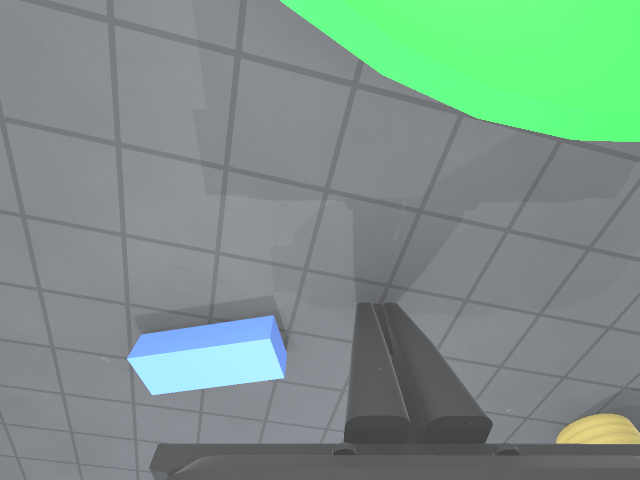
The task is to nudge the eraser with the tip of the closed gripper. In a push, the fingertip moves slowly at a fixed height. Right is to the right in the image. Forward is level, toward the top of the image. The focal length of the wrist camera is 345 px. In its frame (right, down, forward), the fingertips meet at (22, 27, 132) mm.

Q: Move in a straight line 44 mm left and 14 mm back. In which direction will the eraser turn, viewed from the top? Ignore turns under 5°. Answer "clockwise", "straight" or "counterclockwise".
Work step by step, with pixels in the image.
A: The push goes from (376, 310) to (263, 337).
In the image, it goes mostly left.
The center of mass is at (211, 356). Projected to the push's height, it's at (213, 351).
The push's line passes through the center of mass.
Pushing left, through the center of mass, slides it with almost no turn.
Answer: straight
